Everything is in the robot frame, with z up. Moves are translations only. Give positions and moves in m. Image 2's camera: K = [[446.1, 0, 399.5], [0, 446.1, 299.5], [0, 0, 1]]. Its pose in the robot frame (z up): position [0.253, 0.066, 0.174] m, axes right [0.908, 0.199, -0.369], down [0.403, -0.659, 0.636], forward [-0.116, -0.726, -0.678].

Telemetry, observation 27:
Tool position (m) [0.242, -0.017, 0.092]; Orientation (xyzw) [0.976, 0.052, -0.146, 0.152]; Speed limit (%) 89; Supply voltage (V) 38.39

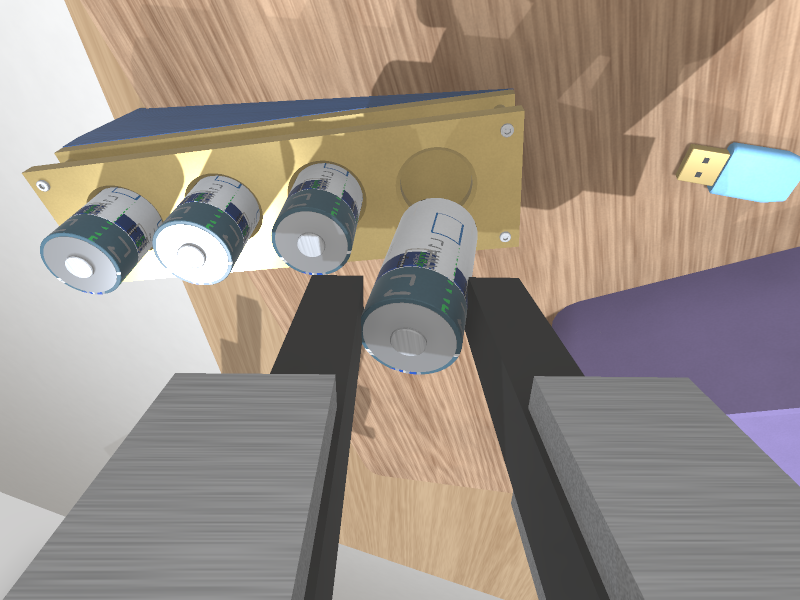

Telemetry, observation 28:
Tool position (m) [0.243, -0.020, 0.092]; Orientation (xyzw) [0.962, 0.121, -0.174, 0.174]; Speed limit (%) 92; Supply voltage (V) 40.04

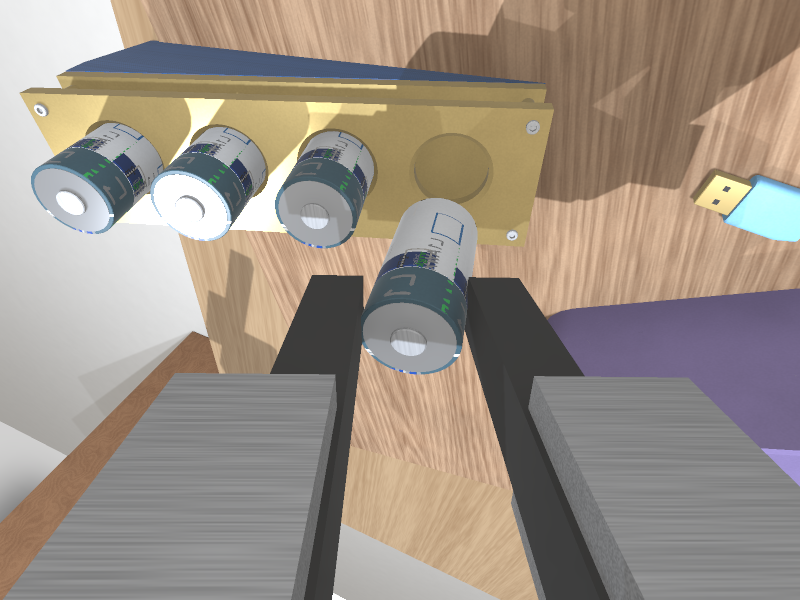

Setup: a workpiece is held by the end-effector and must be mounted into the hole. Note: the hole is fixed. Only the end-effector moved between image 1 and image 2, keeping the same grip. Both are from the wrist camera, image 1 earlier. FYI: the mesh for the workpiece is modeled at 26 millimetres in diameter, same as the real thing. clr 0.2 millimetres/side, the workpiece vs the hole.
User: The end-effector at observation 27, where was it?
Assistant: [0.242, -0.017, 0.092]
